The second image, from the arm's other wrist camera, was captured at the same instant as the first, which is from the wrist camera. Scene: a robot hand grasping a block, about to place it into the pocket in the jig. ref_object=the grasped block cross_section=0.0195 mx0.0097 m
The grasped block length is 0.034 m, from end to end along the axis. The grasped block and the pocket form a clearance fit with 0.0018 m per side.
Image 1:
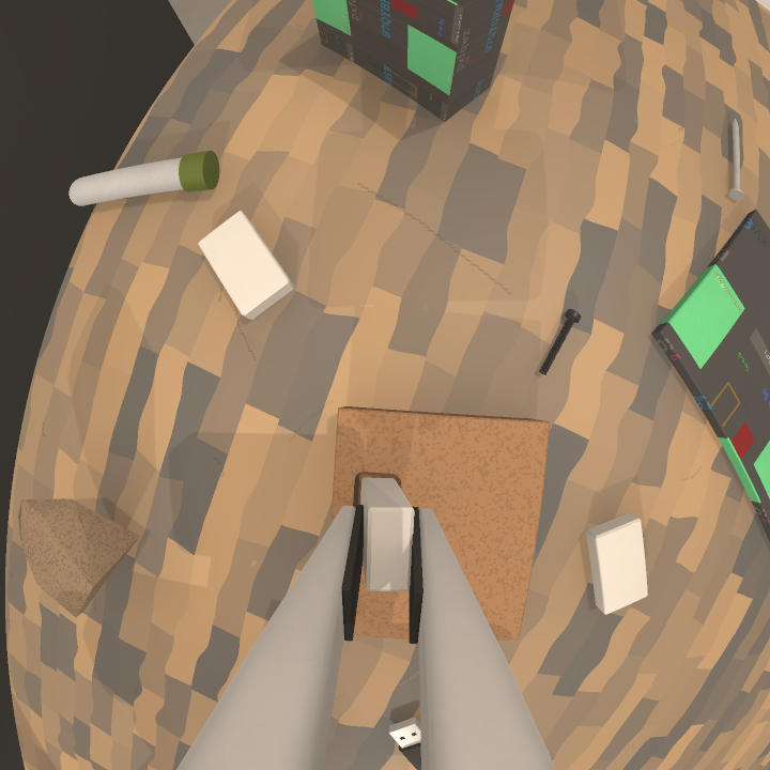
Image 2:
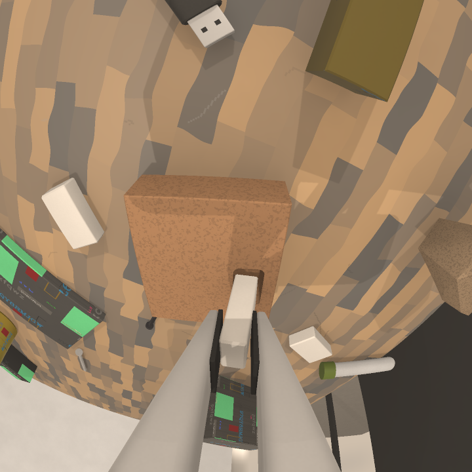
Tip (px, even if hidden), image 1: [377, 510]
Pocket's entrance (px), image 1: [375, 511]
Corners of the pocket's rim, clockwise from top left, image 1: [355, 470], [401, 474], [395, 549], [350, 546]
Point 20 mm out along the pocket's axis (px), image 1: [371, 532]
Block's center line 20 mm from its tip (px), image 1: [383, 531]
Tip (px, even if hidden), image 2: [246, 289]
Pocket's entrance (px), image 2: [247, 288]
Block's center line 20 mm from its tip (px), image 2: [238, 325]
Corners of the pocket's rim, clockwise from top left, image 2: [233, 268], [265, 269], [259, 305], [231, 303]
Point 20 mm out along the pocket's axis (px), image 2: [246, 324]
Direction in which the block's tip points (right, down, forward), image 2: [0.17, -0.57, 0.81]
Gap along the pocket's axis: 0.7 mm
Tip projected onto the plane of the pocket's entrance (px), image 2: [246, 288]
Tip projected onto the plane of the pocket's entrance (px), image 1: [377, 509]
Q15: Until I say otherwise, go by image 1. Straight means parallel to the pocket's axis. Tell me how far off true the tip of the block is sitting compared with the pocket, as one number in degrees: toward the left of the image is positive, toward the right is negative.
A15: 7°
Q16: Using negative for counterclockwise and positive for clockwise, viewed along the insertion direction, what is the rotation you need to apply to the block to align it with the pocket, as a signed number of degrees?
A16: +2°
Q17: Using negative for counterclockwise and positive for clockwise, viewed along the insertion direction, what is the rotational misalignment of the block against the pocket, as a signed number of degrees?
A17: -2°
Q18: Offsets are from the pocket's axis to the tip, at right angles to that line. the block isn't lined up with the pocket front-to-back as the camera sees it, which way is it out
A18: forward, toward the camera
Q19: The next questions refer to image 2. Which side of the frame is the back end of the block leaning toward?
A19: Left
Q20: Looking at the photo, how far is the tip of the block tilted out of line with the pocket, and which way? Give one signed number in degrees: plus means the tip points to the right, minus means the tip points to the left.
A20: 7°
